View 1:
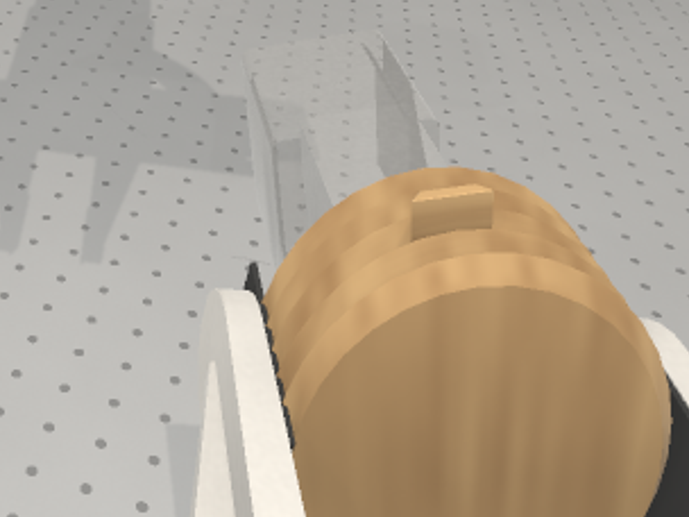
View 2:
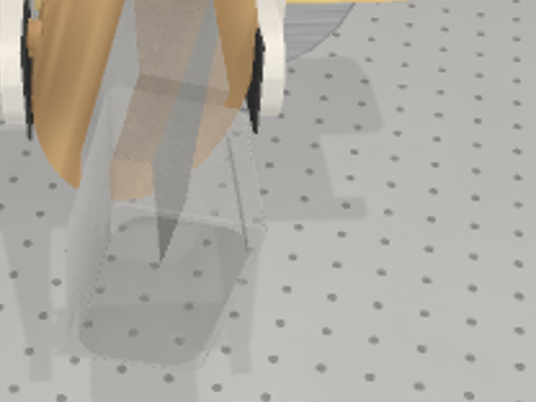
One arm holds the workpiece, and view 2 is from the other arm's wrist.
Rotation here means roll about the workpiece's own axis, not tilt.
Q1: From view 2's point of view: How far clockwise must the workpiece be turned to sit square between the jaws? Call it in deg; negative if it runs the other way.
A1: -15
